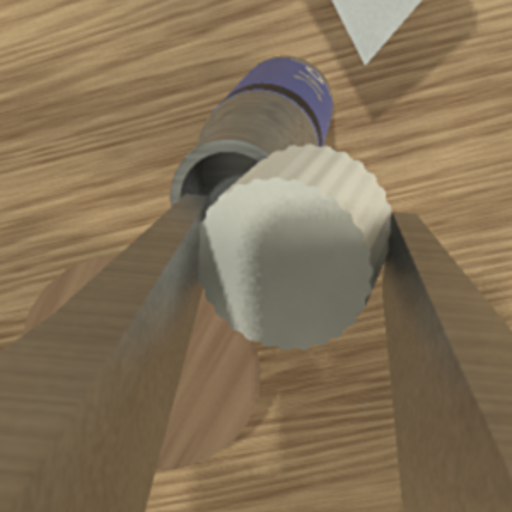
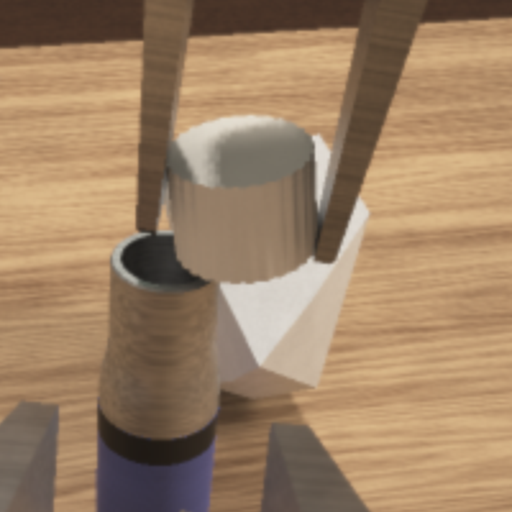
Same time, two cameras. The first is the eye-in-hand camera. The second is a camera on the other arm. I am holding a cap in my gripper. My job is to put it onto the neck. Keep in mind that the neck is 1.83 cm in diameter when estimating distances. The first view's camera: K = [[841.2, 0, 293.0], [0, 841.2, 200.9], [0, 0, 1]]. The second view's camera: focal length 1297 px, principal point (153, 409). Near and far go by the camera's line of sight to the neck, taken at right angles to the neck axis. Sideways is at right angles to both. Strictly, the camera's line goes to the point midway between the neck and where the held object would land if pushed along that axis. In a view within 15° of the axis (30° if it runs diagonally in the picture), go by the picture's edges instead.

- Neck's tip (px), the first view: (230, 200)
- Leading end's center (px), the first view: (313, 222)
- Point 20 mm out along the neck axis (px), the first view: (201, 251)
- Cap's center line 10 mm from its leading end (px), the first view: (295, 247)
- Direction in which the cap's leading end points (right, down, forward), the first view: [0.26, -0.30, 0.92]
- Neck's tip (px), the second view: (166, 259)
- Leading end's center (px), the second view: (246, 244)
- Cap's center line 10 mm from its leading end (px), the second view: (242, 189)
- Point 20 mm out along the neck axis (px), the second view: (172, 149)
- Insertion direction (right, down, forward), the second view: [-0.04, 0.76, 0.65]
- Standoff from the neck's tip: 4.5 mm
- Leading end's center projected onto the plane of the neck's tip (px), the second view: (243, 267)
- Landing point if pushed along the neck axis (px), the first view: (315, 212)

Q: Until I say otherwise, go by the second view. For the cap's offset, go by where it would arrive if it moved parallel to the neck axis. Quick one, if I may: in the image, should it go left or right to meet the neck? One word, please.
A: left

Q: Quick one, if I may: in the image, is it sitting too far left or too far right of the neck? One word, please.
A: right

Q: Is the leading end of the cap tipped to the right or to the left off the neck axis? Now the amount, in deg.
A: 9° right

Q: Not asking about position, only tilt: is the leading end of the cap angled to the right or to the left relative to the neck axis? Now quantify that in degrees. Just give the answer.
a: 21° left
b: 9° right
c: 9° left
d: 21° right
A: b

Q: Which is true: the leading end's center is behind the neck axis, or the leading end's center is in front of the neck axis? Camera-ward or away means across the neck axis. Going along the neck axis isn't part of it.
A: In front

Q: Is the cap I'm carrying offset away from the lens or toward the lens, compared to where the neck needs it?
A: It's offset toward the lens.

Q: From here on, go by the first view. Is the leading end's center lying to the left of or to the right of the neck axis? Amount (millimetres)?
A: 12.2 mm right

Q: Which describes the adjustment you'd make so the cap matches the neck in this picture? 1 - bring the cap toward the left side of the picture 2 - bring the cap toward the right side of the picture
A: 1
